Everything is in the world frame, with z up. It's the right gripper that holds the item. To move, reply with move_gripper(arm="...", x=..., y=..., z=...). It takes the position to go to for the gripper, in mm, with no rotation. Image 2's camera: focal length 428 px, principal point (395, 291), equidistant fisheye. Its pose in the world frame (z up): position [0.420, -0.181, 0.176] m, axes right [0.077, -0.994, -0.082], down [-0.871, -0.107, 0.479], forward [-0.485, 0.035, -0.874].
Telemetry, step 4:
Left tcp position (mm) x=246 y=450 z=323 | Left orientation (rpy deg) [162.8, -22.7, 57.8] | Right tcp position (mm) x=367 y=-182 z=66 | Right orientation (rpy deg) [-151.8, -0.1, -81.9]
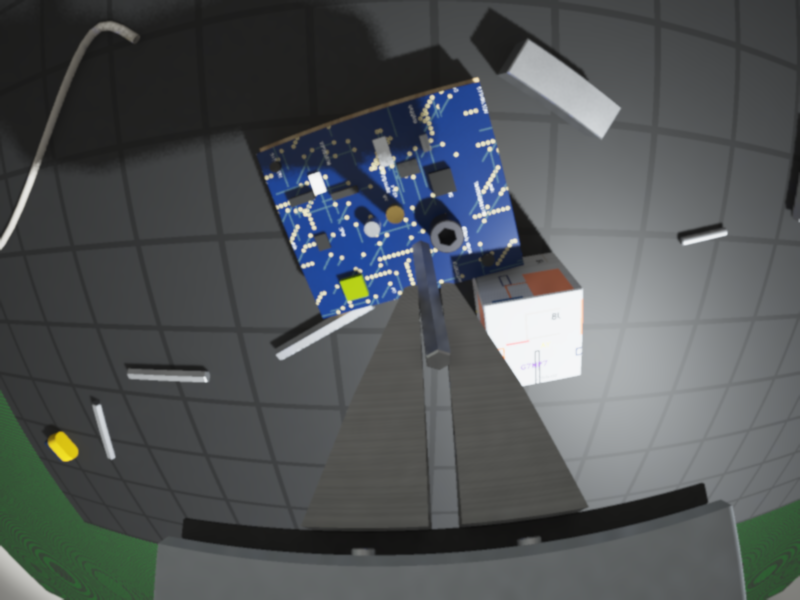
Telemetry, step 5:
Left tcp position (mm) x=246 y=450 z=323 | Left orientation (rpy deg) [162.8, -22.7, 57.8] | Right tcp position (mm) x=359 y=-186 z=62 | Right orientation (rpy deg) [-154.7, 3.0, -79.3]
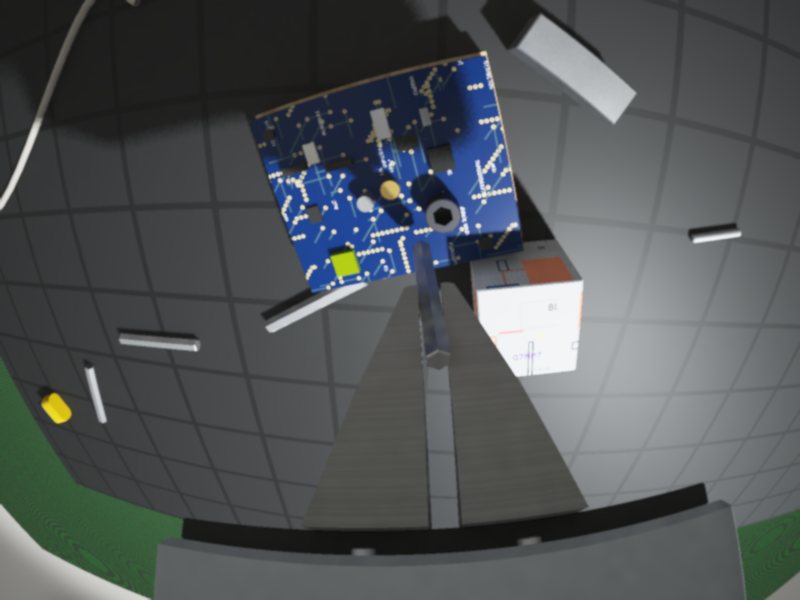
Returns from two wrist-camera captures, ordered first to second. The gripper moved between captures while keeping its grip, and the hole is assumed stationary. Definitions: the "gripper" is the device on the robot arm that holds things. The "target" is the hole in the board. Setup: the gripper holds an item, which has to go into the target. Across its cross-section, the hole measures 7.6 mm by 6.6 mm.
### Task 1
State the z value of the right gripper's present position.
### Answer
62
